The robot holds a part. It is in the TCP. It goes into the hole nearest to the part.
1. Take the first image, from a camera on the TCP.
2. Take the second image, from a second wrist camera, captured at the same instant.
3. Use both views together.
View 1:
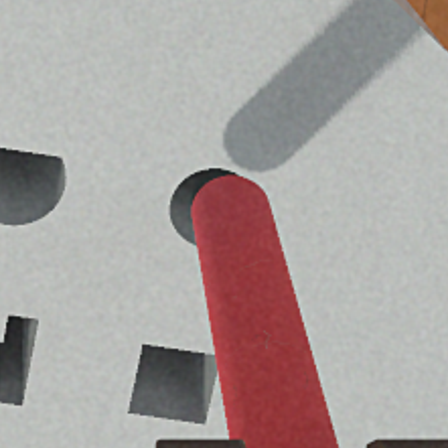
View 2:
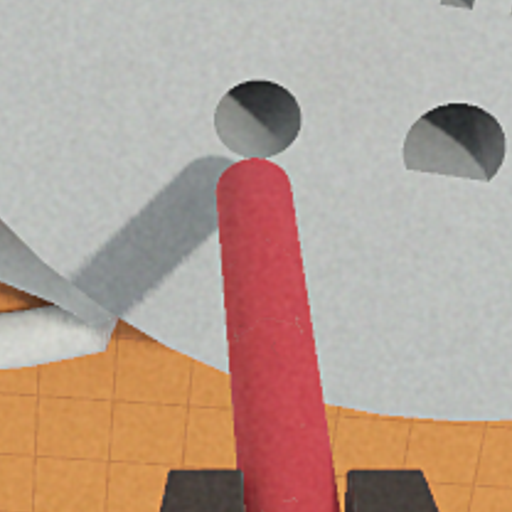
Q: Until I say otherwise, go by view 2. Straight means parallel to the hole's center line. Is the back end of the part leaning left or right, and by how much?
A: Right, 1.8°
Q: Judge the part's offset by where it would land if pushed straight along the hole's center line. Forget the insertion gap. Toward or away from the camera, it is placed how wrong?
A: Too far away from the camera
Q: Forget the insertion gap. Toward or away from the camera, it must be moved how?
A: Toward the camera
